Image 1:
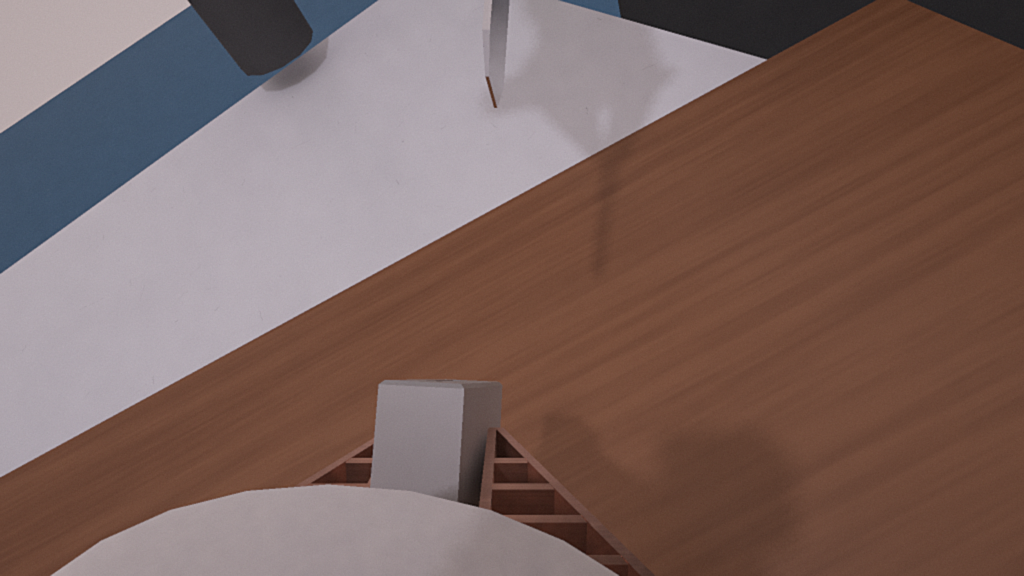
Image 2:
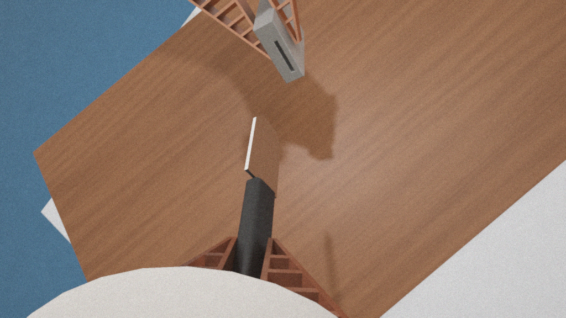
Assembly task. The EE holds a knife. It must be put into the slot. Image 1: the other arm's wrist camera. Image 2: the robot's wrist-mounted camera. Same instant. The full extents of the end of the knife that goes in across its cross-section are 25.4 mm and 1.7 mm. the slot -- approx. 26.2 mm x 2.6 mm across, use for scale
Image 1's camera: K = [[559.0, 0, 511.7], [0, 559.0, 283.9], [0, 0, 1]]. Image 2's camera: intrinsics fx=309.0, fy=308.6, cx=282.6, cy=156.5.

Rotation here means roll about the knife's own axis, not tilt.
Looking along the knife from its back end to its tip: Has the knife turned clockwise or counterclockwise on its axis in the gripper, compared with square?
Counterclockwise
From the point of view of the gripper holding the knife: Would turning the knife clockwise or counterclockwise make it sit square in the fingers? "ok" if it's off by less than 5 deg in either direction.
Clockwise
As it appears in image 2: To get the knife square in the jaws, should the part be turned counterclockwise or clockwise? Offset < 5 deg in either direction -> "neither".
Clockwise
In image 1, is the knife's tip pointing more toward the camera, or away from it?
Toward
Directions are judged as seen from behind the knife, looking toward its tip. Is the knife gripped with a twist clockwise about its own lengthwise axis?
No
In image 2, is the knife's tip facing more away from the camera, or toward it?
Away
